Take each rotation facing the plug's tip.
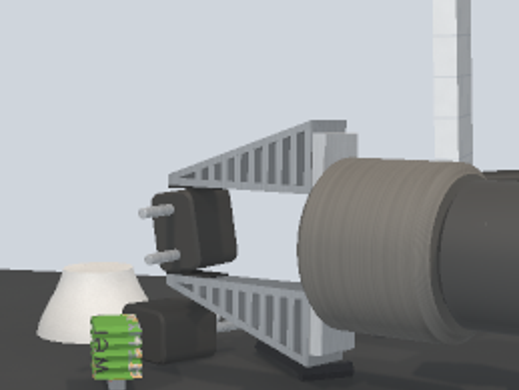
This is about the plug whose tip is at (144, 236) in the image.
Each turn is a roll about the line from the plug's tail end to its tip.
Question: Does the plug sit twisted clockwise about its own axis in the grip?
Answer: no
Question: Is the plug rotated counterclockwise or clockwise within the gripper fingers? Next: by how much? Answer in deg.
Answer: counterclockwise, 9 deg
